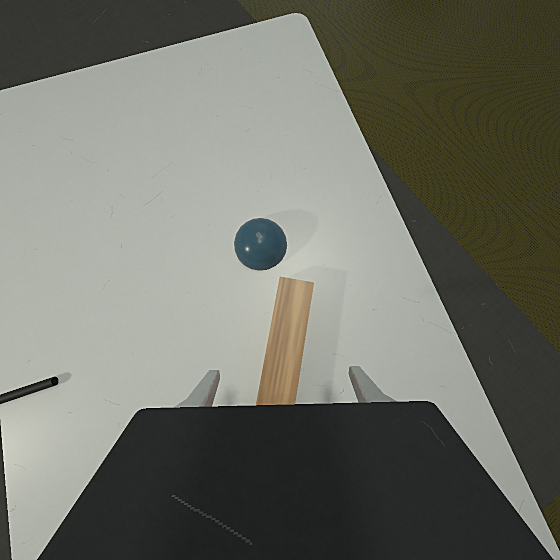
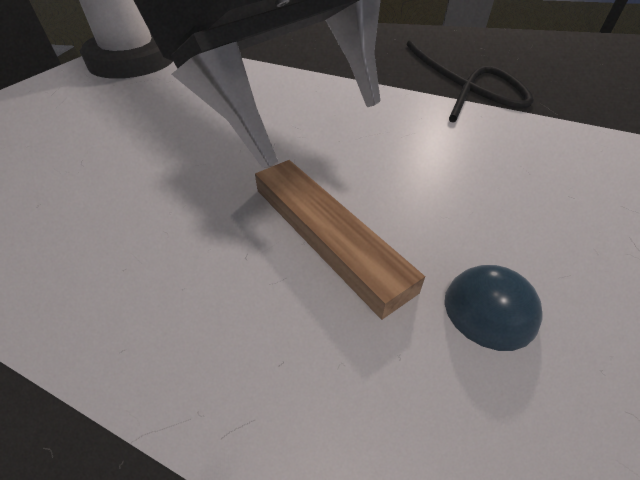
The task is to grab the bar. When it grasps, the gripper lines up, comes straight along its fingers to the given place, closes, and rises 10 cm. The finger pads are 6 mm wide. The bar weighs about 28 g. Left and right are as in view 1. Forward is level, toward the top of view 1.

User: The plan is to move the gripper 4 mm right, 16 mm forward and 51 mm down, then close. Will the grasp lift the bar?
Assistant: No

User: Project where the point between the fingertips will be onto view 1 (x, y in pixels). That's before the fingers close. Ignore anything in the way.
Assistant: (289, 339)

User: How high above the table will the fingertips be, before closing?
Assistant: 17 mm

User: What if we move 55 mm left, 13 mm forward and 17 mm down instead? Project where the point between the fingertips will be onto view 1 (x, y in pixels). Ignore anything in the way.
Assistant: (189, 344)

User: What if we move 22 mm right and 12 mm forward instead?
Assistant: (326, 348)
